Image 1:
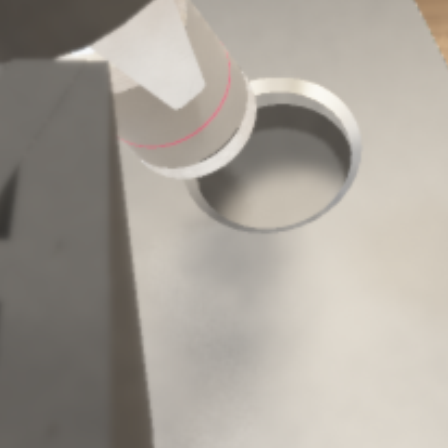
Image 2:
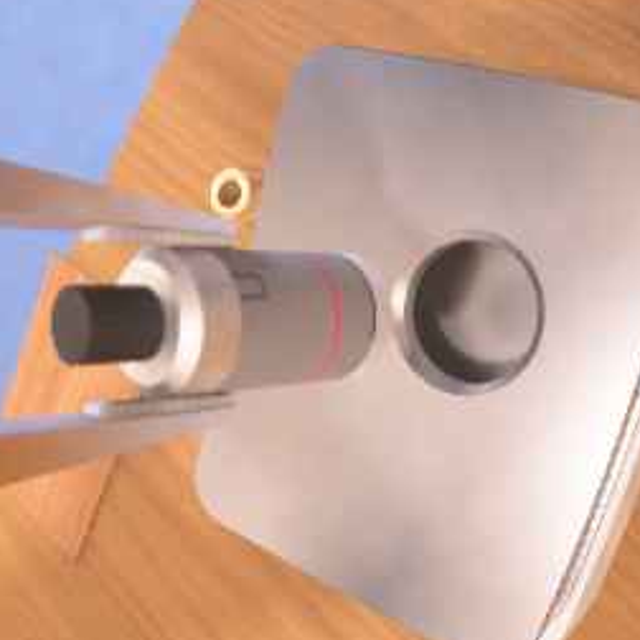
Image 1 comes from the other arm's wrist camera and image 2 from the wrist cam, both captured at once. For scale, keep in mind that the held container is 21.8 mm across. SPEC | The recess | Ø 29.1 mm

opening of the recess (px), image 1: (271, 152)
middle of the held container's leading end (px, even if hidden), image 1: (196, 121)
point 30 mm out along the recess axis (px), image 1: (248, 61)
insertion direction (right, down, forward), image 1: [0.03, 0.58, 0.82]
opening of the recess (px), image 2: (465, 312)
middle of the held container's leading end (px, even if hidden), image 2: (352, 315)
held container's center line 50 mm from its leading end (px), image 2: (113, 324)
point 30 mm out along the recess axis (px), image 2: (400, 312)
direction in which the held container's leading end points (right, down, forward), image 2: [0.78, -0.04, 0.62]
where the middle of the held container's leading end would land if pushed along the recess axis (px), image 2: (410, 315)
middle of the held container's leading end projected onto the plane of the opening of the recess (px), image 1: (219, 192)
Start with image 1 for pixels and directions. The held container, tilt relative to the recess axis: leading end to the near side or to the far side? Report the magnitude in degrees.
far side, 5°
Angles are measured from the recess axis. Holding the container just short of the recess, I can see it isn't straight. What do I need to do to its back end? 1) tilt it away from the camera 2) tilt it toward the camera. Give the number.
1
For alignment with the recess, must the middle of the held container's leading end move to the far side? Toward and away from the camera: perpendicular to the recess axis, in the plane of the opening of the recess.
yes
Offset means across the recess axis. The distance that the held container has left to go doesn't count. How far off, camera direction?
5 mm too close to the camera.
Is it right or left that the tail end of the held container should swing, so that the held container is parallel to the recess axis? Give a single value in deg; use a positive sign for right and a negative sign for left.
+11
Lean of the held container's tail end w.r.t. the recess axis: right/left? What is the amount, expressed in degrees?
left, 11°
